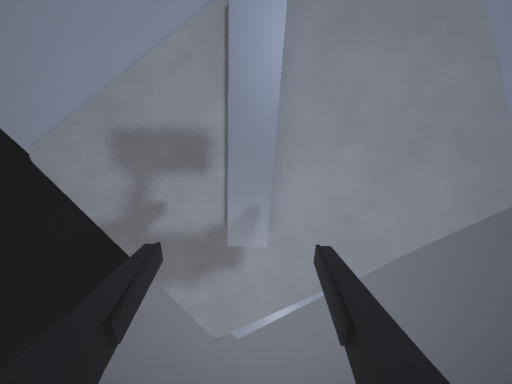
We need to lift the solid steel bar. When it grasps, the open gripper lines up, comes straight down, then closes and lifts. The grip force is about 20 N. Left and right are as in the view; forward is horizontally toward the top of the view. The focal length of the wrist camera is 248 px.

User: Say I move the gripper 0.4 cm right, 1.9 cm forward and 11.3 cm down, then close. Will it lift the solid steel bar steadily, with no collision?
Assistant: Yes.

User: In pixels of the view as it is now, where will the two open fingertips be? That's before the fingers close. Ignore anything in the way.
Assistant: [209, 150] and [291, 151]
